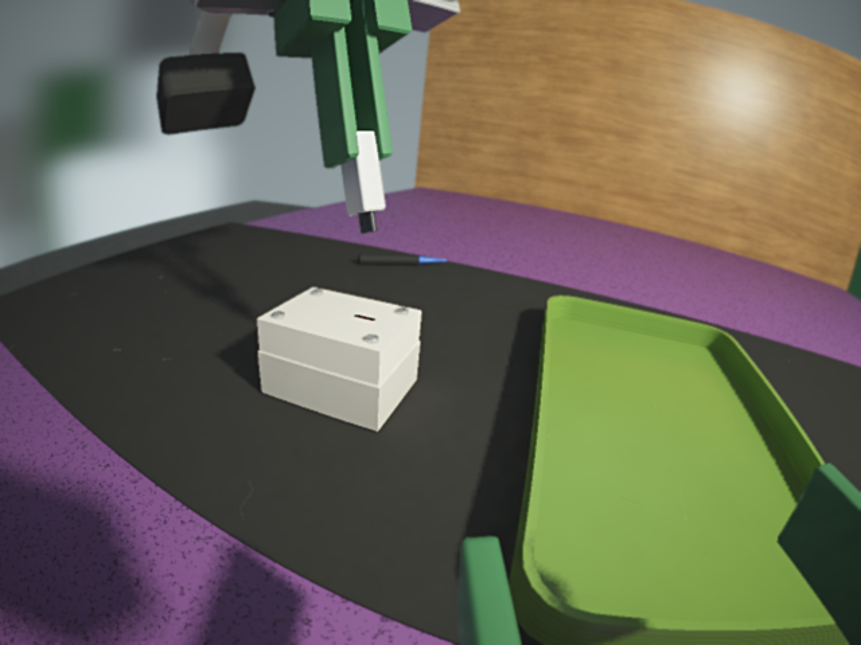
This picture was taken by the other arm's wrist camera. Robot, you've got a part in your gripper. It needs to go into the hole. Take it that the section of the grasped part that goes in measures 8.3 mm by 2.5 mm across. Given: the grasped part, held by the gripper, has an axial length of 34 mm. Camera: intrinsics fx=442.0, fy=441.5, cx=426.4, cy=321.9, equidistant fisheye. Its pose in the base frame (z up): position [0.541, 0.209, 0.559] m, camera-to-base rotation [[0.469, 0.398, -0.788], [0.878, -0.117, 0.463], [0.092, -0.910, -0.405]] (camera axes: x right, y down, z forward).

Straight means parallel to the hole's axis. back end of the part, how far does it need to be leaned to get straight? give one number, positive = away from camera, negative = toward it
-14°
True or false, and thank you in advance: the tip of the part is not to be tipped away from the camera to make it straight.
False
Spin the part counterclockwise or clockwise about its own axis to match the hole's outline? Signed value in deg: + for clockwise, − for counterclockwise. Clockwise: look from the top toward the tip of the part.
-31
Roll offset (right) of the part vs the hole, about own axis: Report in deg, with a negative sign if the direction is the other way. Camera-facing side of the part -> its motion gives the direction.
-31
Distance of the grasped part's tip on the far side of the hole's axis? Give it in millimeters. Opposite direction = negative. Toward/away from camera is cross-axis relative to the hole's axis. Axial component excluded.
0
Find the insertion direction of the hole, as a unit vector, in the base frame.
[0.00, 0.00, -1.00]
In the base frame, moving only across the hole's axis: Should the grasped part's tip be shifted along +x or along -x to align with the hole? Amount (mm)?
0 mm
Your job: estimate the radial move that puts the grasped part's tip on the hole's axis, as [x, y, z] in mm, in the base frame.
[0.2, -0.1, 0.0]
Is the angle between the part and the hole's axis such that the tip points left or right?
right
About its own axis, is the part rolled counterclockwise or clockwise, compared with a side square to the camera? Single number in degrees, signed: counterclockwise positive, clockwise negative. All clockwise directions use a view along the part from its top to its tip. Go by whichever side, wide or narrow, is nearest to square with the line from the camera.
32
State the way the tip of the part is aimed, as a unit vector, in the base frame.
[0.30, 0.10, -0.95]
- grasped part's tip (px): (369, 232)
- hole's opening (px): (364, 317)
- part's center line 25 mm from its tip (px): (358, 160)
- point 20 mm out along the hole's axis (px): (367, 264)
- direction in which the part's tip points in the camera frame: [0.14, 0.97, 0.19]
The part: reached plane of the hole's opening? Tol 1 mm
no
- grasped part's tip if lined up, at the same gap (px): (368, 232)
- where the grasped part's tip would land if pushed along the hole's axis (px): (365, 317)
